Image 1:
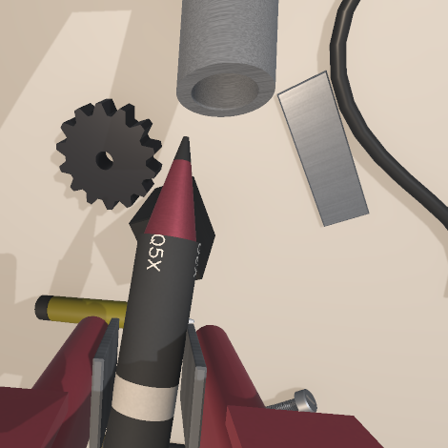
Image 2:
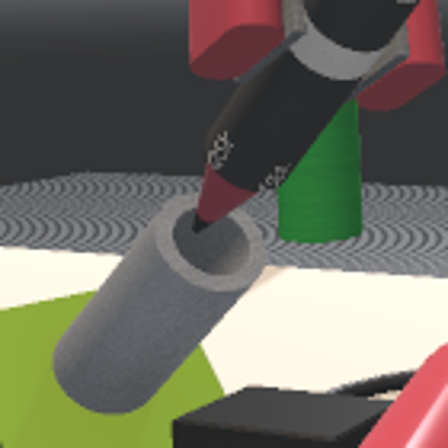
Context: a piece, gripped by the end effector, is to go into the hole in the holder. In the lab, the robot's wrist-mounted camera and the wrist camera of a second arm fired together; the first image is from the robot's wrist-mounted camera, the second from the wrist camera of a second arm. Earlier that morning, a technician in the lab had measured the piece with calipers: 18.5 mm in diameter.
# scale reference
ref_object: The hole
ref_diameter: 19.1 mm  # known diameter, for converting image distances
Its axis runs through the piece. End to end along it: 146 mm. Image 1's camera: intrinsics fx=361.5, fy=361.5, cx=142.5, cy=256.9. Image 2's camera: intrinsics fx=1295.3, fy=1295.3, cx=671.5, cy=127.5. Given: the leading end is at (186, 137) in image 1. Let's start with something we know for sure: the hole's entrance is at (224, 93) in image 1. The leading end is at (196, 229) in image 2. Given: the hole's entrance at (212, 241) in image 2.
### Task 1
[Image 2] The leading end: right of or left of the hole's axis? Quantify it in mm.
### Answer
Left, 4 mm
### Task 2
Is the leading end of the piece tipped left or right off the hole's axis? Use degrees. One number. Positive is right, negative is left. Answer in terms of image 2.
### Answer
2
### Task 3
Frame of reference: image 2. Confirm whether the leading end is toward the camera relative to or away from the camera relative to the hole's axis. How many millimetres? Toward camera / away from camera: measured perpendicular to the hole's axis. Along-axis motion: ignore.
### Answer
Toward, 10 mm
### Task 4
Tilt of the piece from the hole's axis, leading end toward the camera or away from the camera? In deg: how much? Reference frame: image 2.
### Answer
Away, 6°
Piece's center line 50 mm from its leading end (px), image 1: (159, 302)
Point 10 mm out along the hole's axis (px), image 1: (222, 126)
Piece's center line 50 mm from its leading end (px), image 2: (284, 104)
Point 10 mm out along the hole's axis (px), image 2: (231, 218)
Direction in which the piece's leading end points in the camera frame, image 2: [-0.58, 0.55, 0.60]
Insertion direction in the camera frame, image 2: [-0.63, 0.58, 0.51]
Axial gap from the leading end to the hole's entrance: 11 mm
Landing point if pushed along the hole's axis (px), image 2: (174, 256)
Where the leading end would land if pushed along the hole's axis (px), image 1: (188, 101)
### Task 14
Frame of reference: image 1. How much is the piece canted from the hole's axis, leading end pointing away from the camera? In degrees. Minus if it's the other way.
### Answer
-2
